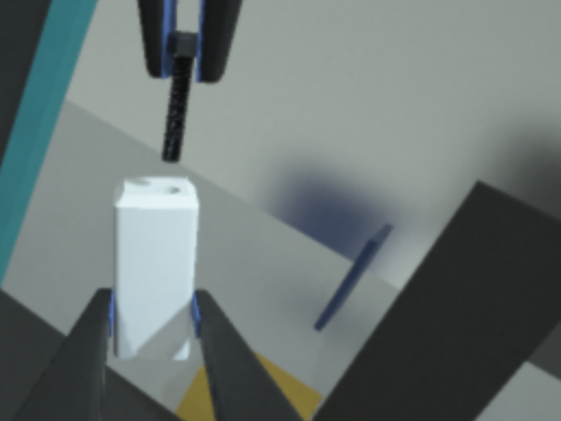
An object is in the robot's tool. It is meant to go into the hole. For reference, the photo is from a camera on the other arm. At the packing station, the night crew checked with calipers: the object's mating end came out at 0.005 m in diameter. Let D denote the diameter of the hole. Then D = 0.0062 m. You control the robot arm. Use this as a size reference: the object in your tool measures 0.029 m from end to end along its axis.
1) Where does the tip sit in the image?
[170, 160]

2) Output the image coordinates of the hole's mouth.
[168, 189]

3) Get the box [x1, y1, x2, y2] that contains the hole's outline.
[156, 186, 180, 193]

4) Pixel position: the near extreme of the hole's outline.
[167, 193]

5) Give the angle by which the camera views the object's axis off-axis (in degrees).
72 degrees

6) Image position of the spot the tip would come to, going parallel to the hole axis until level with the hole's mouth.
[169, 190]

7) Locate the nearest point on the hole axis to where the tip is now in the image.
[169, 159]

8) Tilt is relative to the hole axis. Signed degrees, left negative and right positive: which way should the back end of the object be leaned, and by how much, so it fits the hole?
-5°

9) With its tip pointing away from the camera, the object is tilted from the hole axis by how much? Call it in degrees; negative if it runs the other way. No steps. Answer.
2

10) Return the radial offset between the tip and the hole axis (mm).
0.8 mm
